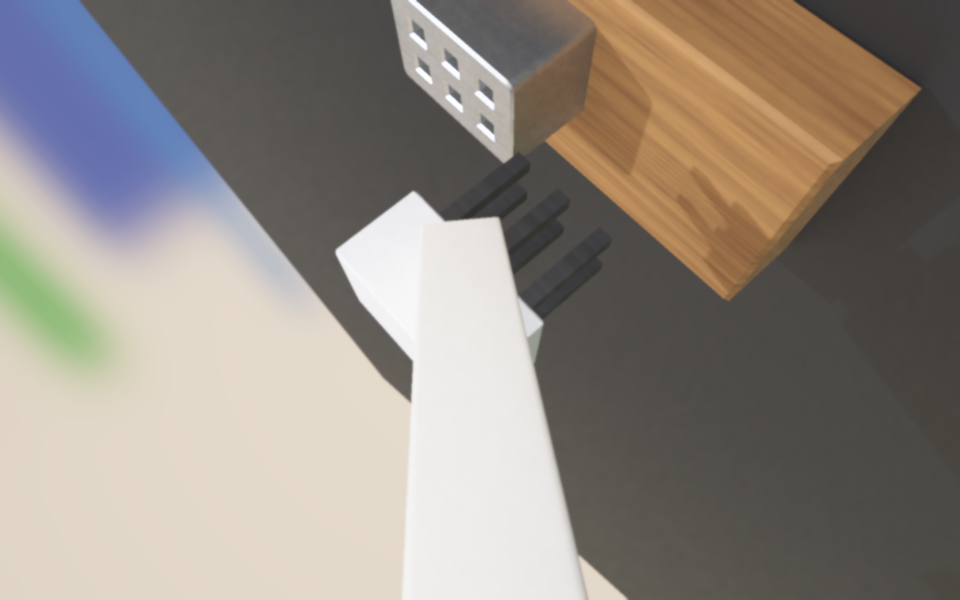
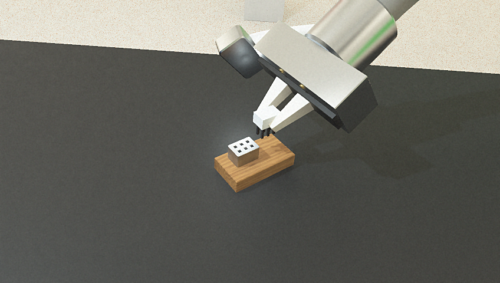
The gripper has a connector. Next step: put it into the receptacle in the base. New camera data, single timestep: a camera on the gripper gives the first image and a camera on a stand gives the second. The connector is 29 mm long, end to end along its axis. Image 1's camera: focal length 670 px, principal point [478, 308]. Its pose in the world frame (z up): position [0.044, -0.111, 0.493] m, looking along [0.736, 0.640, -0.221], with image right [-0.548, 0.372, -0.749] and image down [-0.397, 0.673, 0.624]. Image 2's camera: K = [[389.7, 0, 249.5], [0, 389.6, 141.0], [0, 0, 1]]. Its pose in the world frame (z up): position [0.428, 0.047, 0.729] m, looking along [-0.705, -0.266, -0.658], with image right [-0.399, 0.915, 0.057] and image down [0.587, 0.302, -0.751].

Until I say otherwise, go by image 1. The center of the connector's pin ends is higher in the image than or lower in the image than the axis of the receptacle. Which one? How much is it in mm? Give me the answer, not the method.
26 mm lower

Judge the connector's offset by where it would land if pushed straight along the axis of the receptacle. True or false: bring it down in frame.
False

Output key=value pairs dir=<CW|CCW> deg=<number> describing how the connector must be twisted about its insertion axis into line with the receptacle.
dir=CCW deg=2

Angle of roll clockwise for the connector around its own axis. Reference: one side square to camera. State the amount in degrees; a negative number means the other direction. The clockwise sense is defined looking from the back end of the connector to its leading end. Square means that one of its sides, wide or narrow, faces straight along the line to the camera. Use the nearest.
-18

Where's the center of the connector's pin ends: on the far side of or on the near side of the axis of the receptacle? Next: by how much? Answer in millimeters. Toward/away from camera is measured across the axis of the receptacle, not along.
14 mm to the near side

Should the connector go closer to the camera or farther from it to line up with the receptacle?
Farther

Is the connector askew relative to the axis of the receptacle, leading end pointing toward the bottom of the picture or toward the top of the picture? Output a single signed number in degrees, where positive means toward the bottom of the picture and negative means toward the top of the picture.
0

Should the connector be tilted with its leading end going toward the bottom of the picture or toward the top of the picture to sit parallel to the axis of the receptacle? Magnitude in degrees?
0°
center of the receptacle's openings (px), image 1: [451, 79]
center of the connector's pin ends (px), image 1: [560, 212]
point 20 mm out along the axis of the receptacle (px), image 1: [352, 151]
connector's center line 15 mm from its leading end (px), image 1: [483, 275]
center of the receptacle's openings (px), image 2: [243, 146]
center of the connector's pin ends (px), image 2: [265, 133]
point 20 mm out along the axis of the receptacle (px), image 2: [244, 131]
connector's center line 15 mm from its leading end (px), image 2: [266, 122]
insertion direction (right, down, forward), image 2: [-0.06, 0.75, 0.66]
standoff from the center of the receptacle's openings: 4 mm
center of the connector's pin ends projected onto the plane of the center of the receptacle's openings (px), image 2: [265, 136]
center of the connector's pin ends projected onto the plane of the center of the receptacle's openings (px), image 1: [581, 195]

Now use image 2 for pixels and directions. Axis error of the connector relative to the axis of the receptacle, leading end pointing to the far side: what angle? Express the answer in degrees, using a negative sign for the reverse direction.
0
